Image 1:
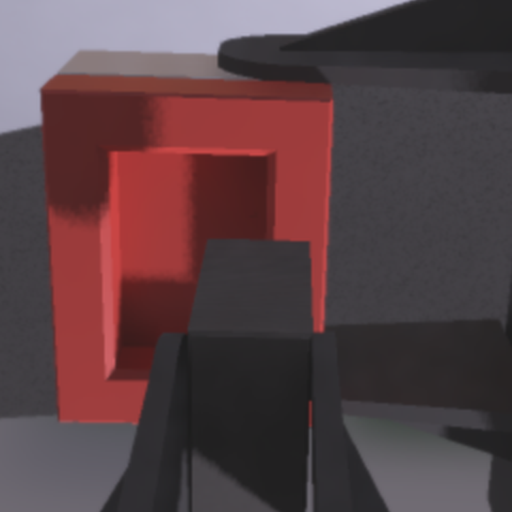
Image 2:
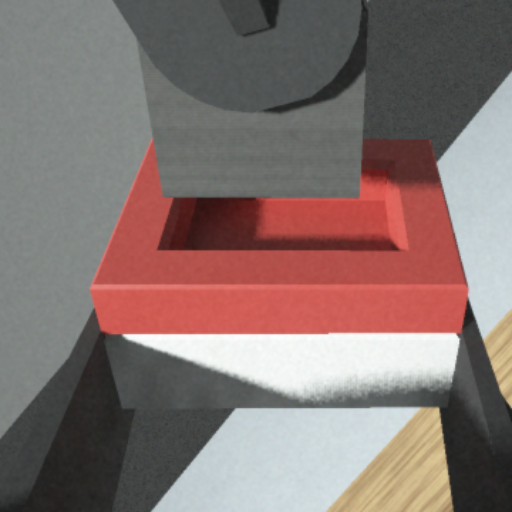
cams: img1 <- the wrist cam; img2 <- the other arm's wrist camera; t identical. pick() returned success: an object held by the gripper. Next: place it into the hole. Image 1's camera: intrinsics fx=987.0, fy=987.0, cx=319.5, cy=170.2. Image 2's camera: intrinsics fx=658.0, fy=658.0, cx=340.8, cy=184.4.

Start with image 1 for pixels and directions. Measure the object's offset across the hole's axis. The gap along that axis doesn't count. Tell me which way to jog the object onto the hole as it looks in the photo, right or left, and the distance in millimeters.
Left, 9.2 millimeters
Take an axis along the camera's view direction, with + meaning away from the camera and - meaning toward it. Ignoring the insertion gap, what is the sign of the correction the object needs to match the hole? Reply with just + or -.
-
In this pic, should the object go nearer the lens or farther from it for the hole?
Nearer
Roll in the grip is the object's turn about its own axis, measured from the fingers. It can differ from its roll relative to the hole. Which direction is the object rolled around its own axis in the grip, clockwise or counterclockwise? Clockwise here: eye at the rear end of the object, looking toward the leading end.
Clockwise
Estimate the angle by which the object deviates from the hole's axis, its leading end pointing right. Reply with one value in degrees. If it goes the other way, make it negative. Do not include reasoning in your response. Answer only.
0
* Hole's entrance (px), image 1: [187, 269]
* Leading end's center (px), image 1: [257, 326]
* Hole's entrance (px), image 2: [287, 200]
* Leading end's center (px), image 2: [265, 171]
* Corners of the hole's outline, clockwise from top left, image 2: [191, 162], [388, 163], [400, 245], [166, 244]
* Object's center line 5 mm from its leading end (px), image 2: [263, 135]
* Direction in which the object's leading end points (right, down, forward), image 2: [-0.02, 0.82, 0.58]
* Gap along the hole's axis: 10.9 mm
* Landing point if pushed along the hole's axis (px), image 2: [269, 242]
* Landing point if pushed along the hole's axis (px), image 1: [260, 285]
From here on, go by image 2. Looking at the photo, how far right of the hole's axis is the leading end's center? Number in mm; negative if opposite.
-2.6
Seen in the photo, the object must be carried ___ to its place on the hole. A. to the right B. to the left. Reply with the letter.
A
